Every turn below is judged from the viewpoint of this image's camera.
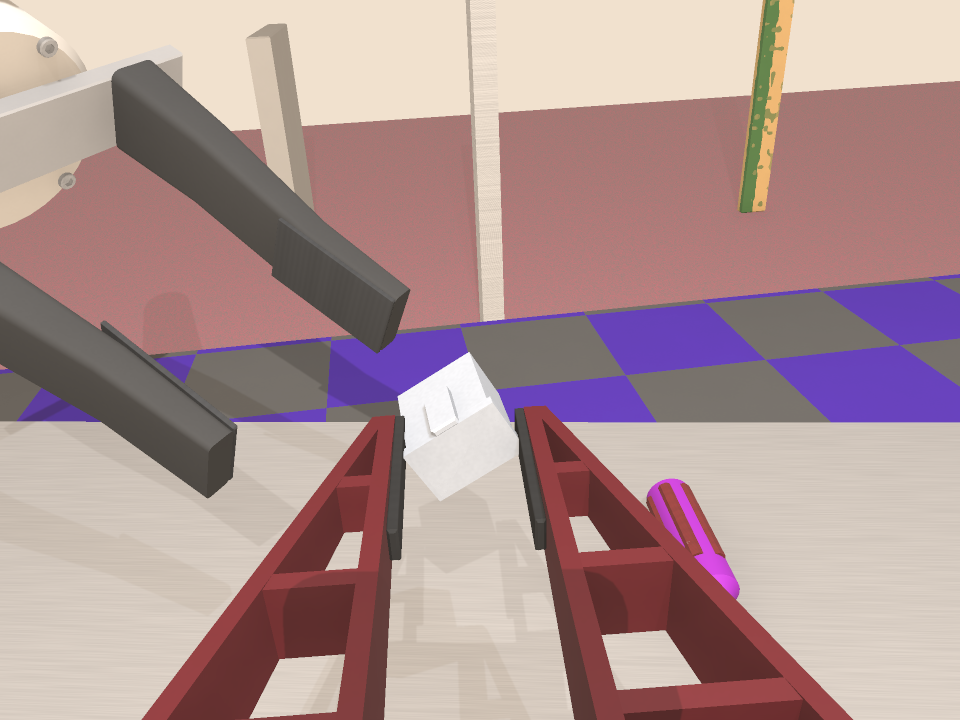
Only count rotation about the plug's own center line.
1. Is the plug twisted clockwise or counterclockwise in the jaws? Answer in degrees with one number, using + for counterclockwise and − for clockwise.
28.4
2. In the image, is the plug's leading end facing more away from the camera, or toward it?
away
